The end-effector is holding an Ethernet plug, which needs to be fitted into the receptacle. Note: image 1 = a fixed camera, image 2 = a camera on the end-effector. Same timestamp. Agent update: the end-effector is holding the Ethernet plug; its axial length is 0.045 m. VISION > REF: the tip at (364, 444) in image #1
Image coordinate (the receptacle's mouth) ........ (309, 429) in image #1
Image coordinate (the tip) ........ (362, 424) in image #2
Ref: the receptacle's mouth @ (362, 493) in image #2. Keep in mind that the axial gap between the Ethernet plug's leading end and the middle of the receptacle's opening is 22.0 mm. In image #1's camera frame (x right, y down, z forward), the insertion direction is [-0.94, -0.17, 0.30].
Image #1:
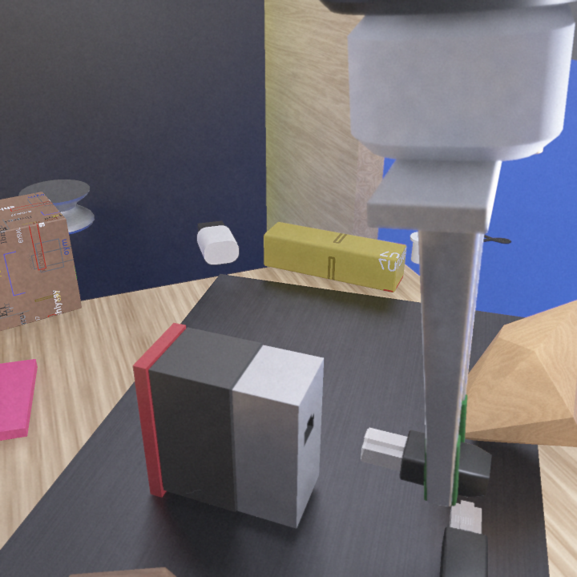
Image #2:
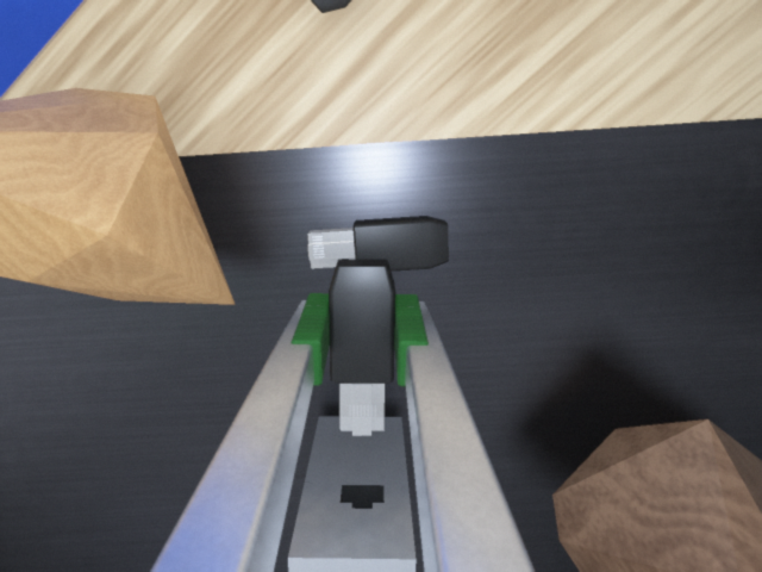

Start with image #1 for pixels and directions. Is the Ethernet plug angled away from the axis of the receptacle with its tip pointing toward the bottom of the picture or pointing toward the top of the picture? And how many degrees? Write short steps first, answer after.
Tip at (364, 444)
30 mm back along its center line: (445, 464)
If it were straight, that would be at (445, 464)
The difference has a component of 0.0 px toward the top of the picture
At about 2.82 px/mm, that's 0.0 / 2.82 = 0.0 mm
Its tail end leans asin(0.0 / 30) = 0° that way
Answer: 0°
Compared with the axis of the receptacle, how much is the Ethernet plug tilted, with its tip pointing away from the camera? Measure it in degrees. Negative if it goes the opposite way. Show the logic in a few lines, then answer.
If it were straight, the Ethernet plug would be seen about 83° from end-on
It's seen about 83° from end-on
Its tail end leans 83 - 83 = 0°
Answer: 0
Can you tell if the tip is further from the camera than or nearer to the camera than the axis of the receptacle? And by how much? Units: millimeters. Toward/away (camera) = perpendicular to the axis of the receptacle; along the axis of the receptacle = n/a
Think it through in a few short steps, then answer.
Image #1: tip at (364, 444), receptacle at (309, 429)
Image #2: tip at (362, 424), receptacle at (362, 493)
Let g be the gap along the axis, d the offset away from image #1's camera, and s the offset downward in image #1
s ≈ 0.1 mm
In image #1 it looks 21.6 mm out along the axis: 0.98 g + 0.22 d = 21.6
In image #2 it looks -0.1 mm across the axis (right is positive): -0.71 d + 0.7 s = -0.1
Solving: g = 22.0 mm, d = 0.2 mm
Answer: further, 0.2 mm
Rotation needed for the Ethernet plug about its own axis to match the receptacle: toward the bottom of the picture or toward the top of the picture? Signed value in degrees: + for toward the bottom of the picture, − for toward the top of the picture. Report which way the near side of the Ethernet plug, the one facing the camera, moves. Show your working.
Across its tip, its midline runs from (363, 452) to (365, 435)
Matched to the receptacle, that would run from (363, 452) to (365, 435)
So it's rolled about 0°
Answer: 0
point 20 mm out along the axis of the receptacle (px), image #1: (359, 442)
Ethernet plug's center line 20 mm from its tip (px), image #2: (362, 356)
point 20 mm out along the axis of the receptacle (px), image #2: (362, 431)
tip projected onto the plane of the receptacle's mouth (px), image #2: (362, 493)
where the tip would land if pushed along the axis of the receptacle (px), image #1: (309, 430)
